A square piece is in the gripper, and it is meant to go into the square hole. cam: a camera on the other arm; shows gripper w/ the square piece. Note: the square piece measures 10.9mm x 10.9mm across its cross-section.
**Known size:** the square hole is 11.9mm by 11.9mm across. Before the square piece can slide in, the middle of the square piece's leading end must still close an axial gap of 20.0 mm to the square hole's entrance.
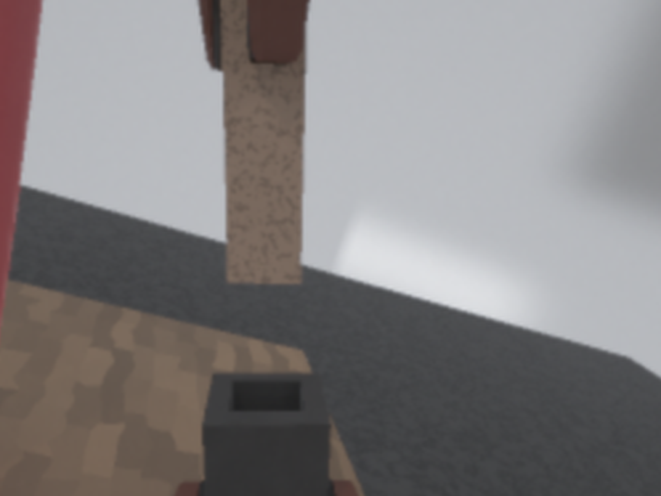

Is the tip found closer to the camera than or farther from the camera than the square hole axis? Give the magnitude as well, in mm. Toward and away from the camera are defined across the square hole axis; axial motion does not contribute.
2 mm farther
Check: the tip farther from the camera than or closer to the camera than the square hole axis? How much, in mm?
2 mm farther
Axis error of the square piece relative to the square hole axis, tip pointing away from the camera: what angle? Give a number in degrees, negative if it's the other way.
0
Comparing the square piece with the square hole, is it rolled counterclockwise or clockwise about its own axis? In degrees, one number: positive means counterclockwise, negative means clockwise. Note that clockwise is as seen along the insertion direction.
-2
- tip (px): (265,274)
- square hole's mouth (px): (266,395)
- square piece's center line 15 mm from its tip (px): (265,174)
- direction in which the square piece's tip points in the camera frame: [-0.02, 0.93, 0.37]
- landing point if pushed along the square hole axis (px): (265,391)
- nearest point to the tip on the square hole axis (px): (266,276)
